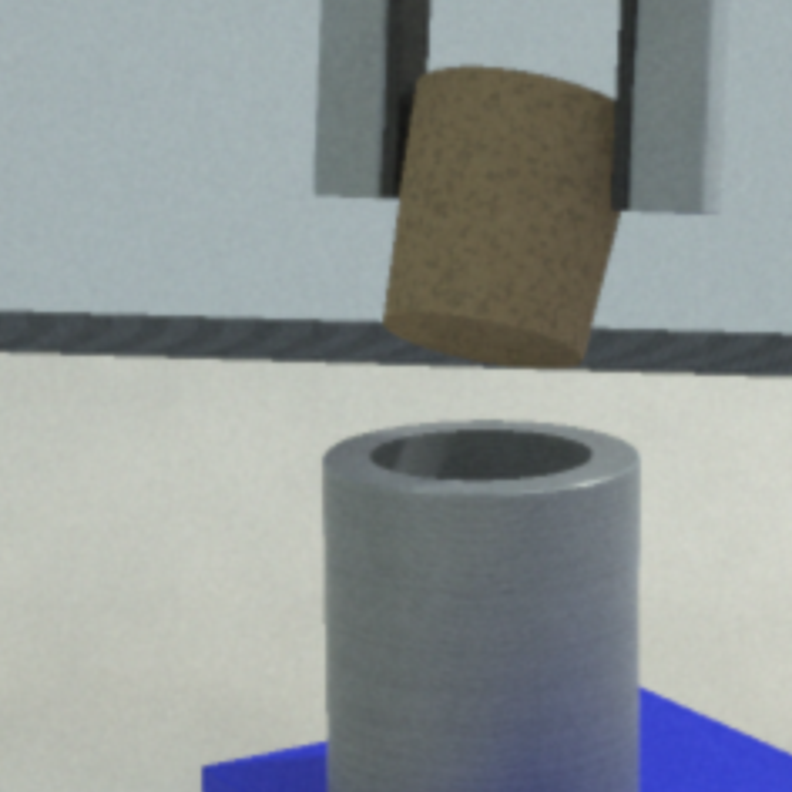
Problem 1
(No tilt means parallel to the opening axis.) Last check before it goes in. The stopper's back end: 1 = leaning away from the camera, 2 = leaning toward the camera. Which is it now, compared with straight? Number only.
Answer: 1

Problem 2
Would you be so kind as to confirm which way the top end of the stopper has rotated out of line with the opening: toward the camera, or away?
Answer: Away

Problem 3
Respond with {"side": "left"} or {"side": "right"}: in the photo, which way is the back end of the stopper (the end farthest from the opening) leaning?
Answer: {"side": "right"}

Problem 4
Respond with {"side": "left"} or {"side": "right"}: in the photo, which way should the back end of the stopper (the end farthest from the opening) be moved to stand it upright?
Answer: {"side": "left"}
